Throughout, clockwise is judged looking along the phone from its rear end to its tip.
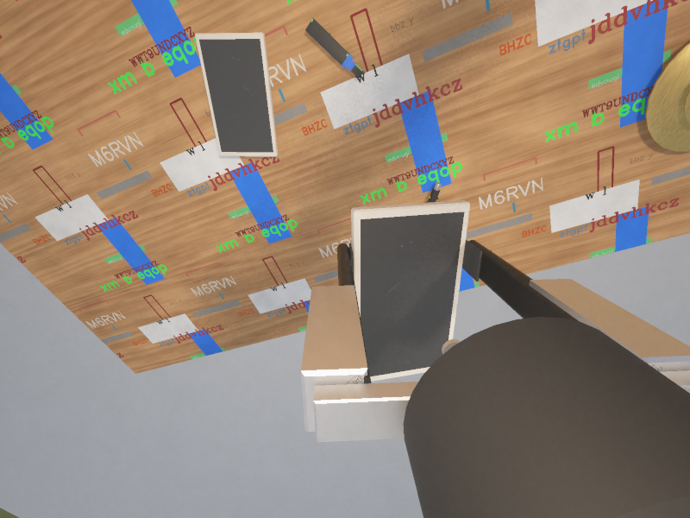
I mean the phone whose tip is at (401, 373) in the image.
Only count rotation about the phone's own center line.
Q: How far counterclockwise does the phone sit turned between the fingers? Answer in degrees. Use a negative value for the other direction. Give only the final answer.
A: 9
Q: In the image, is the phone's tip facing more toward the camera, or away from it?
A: Away
